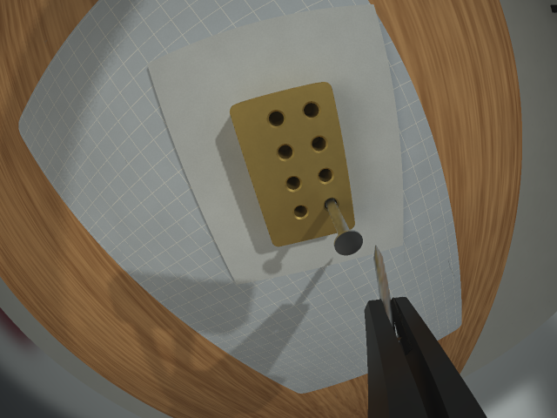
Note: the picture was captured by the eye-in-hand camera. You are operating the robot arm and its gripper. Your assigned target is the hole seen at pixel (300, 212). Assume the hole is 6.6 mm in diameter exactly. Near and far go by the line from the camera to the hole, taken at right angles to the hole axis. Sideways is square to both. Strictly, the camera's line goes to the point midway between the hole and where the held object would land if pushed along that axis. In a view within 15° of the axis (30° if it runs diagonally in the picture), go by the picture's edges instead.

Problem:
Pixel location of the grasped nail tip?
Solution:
x=375, y=245
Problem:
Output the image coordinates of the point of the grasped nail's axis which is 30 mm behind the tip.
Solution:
x=385, y=298
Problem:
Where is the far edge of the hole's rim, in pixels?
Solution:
x=303, y=217
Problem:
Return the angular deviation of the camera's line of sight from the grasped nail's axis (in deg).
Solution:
58°
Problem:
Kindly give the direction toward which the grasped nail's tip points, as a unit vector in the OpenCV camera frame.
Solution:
[0.06, -0.74, 0.67]
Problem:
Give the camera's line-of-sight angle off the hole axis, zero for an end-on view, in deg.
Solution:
29°
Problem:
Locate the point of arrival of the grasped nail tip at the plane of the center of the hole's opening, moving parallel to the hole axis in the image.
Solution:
x=370, y=235
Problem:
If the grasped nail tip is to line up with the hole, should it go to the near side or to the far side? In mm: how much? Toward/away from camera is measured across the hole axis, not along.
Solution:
near side, 32 mm
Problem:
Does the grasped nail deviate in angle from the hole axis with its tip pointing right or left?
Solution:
right
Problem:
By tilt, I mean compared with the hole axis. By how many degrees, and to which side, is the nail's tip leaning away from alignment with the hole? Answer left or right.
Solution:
13 degrees, right
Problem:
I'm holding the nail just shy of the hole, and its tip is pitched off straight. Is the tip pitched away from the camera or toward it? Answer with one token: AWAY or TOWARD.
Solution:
TOWARD
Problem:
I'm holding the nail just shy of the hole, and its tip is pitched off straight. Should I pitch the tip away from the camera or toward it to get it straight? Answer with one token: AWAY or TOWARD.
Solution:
AWAY
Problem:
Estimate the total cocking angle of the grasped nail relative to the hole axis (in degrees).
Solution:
21°
